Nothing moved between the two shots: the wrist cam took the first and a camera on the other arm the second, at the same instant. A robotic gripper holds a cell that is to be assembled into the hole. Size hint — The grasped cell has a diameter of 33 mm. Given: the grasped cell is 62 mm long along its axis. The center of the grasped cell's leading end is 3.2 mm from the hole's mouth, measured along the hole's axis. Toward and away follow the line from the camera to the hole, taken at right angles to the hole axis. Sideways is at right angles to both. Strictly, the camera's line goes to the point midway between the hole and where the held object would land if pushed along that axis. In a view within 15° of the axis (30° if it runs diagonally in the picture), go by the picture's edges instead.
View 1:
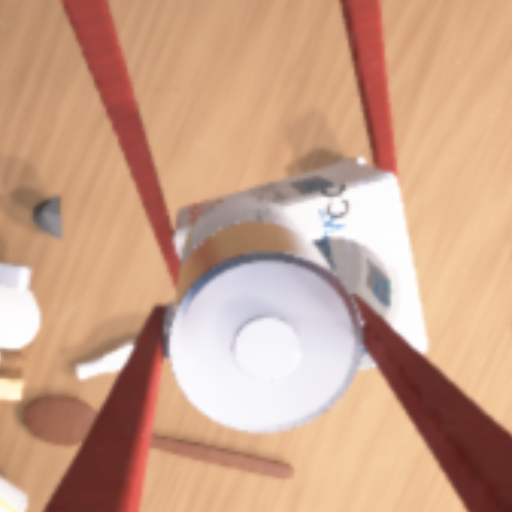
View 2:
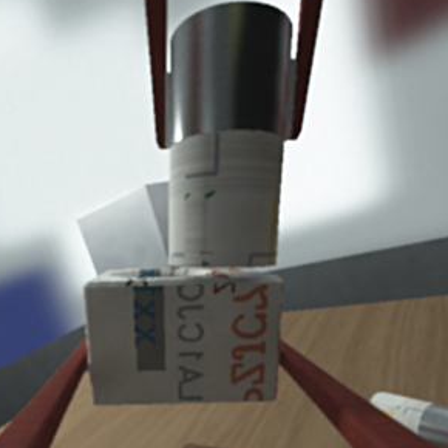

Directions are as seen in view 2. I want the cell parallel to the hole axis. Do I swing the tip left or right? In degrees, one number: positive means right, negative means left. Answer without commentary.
1
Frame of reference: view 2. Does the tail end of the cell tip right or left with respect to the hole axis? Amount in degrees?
right, 1°
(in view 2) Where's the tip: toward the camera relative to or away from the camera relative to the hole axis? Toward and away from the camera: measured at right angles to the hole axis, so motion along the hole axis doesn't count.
toward
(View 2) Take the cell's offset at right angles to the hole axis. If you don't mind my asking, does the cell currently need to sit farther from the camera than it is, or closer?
farther
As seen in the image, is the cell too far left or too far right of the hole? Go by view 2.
Too far right
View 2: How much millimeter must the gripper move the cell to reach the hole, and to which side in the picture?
21.0 mm to the left
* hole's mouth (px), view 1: (330, 299)
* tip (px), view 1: (245, 261)
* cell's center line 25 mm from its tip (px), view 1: (251, 288)
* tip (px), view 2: (221, 265)
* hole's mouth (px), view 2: (159, 272)
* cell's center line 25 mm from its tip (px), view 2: (224, 180)
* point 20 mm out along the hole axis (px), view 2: (157, 216)
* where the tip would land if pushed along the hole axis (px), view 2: (220, 275)
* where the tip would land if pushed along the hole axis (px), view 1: (244, 258)
